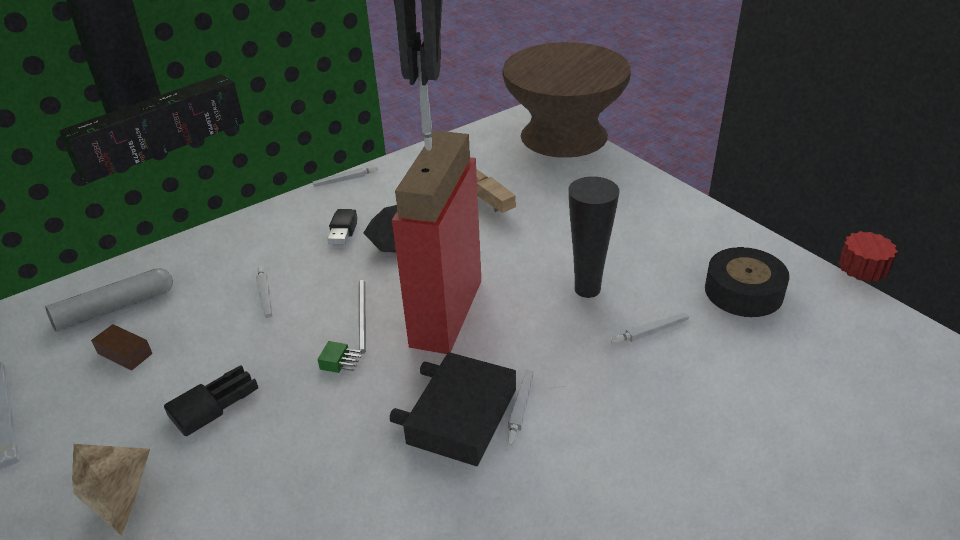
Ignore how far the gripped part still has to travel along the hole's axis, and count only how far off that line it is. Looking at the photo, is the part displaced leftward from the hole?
No
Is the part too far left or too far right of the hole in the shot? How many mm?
Right, 2.7 mm
